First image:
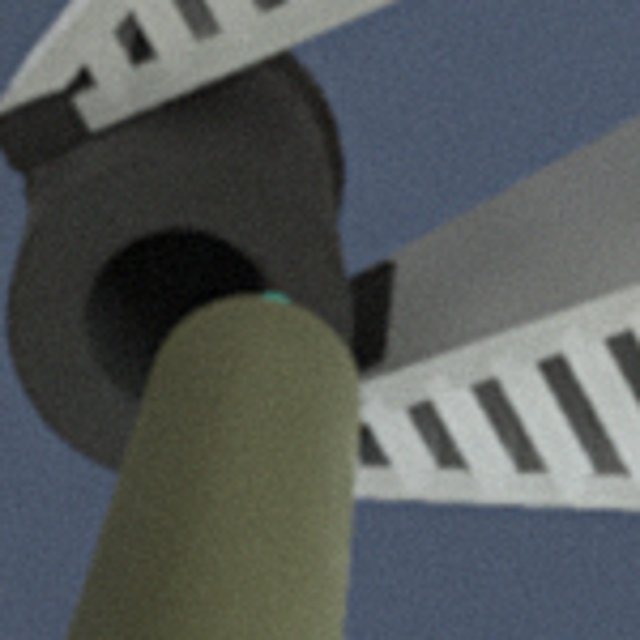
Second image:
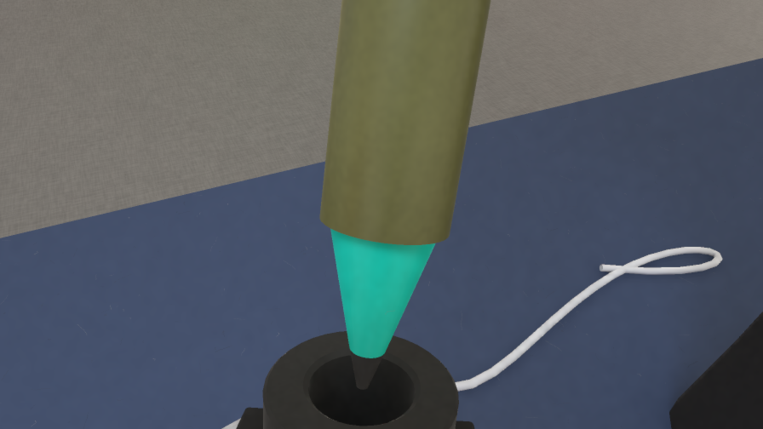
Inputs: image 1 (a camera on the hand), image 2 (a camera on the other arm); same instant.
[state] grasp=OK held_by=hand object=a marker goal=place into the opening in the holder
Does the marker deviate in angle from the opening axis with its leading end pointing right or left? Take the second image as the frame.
Left

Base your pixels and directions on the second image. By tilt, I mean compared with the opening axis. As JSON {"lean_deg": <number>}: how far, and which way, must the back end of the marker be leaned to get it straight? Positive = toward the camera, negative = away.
{"lean_deg": 4.3}

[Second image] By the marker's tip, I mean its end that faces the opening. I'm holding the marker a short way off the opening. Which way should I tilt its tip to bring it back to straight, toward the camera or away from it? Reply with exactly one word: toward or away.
away

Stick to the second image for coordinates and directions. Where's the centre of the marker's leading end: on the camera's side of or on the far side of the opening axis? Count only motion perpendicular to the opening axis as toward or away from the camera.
Camera's side
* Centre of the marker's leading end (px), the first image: (275, 299)
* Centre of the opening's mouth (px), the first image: (179, 323)
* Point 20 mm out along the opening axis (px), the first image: (175, 438)
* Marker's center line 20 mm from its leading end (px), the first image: (252, 411)
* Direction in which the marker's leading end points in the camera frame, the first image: [0.09, -0.18, 0.98]
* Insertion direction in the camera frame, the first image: [-0.01, -0.19, 0.98]
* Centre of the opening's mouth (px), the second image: (362, 382)
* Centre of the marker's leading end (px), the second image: (362, 386)
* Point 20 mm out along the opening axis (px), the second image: (373, 230)
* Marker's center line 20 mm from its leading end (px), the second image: (387, 201)
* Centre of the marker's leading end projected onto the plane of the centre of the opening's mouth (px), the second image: (359, 426)
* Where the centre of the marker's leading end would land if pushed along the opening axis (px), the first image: (272, 273)
